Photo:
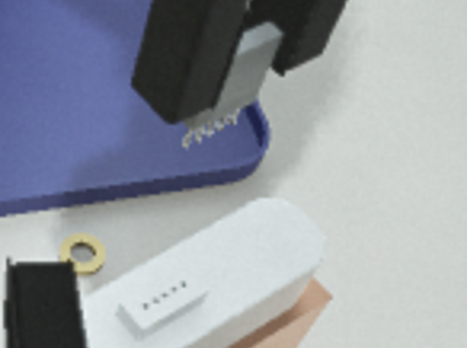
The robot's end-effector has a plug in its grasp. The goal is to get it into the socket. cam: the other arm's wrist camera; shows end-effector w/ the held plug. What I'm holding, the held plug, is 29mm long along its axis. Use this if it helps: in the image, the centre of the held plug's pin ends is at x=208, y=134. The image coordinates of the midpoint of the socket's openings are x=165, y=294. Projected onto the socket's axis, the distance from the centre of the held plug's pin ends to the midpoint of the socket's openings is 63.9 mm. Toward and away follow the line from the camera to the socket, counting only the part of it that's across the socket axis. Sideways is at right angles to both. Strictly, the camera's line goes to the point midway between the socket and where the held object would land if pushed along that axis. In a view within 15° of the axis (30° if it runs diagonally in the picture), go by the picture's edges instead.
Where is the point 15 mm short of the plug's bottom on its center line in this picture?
x=225, y=88

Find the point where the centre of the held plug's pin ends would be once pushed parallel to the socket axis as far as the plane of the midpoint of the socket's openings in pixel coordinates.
x=154, y=276

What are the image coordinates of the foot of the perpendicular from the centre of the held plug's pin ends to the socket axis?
x=221, y=154

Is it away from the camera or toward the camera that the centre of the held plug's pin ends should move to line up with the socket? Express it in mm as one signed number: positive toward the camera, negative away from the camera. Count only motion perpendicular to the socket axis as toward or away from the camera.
4.7

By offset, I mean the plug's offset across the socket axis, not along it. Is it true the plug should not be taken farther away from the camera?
Yes

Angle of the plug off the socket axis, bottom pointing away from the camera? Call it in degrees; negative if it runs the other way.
-2
